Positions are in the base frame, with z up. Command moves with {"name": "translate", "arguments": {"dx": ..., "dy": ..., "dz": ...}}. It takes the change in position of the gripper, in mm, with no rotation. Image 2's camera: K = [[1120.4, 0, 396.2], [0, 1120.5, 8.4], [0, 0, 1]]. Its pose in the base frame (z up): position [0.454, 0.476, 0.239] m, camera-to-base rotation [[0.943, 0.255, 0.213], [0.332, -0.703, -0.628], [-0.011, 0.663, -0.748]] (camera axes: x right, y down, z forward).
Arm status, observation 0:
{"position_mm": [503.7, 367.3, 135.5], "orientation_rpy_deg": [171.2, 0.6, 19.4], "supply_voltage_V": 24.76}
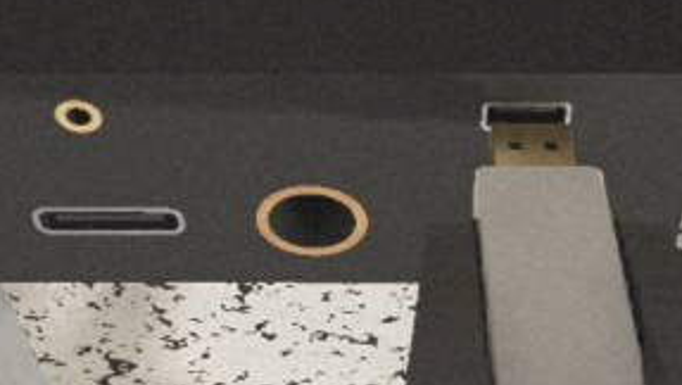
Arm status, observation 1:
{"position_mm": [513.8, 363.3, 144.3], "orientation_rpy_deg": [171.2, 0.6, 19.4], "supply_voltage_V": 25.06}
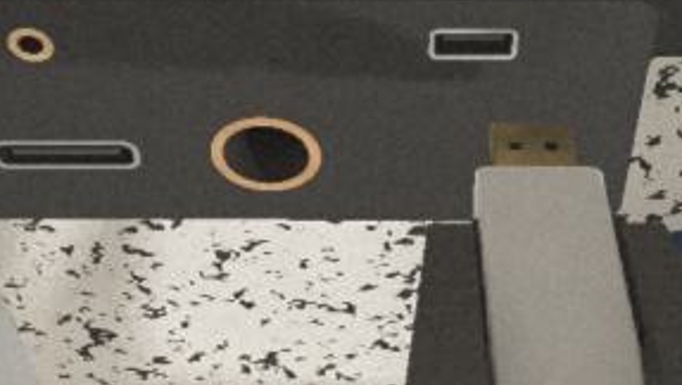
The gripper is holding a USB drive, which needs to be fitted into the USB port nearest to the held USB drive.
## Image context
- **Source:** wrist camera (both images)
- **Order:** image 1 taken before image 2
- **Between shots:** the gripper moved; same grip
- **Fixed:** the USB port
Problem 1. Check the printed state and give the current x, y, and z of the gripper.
[513.8, 363.3, 144.3]

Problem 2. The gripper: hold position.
{"name": "translate", "arguments": {"dx": 0.0, "dy": 0.0, "dz": 0.0}}
